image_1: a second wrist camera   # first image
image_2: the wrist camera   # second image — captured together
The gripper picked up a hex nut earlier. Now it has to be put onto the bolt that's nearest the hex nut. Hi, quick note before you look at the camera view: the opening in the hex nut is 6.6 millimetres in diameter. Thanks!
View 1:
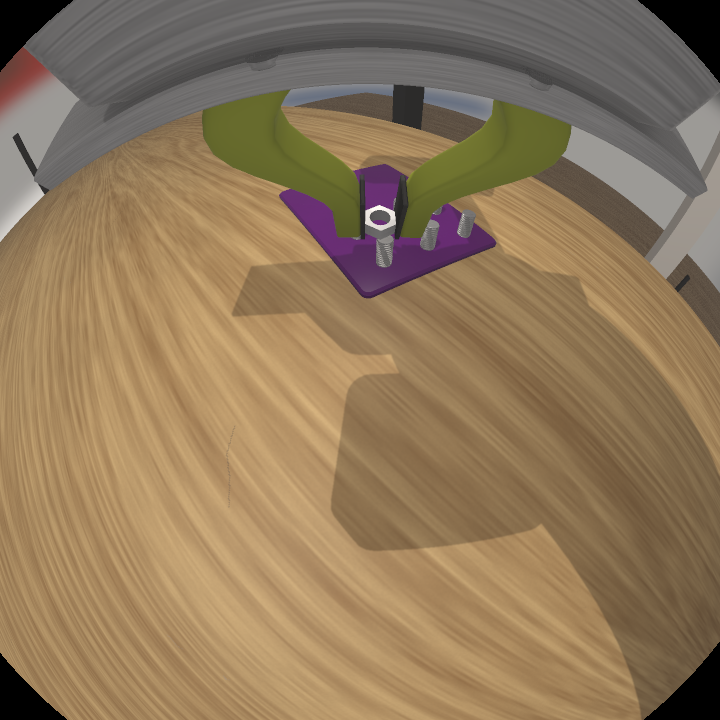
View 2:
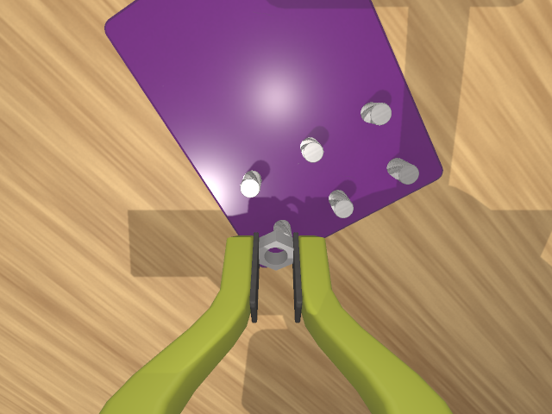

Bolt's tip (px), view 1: [385, 238]
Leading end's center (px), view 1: [379, 227]
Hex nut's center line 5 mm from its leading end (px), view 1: [380, 217]
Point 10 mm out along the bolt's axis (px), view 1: [386, 214]
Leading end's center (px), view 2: [275, 244]
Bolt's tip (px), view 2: [282, 241]
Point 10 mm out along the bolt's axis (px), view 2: [283, 256]
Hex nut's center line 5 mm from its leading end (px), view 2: [276, 256]
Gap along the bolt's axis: 4.2 mm
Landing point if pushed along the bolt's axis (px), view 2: [275, 238]
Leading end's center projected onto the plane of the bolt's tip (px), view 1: [378, 237]
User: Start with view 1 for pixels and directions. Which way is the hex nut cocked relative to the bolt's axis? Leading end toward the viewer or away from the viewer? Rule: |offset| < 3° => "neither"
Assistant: Away
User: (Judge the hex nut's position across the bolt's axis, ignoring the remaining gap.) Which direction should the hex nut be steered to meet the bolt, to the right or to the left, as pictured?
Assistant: It should be steered to the right.
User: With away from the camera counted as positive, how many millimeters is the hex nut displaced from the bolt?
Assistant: 0.7 mm
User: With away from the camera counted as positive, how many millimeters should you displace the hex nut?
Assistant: -0.7 mm
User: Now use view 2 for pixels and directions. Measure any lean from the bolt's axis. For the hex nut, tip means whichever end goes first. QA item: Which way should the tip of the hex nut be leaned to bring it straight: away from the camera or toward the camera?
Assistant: The tip should be leaned 16° away from the camera.
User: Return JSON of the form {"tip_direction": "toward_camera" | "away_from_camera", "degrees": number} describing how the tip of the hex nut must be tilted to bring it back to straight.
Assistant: {"tip_direction": "away_from_camera", "degrees": 16}
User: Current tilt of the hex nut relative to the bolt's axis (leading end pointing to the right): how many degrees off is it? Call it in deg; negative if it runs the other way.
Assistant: 0
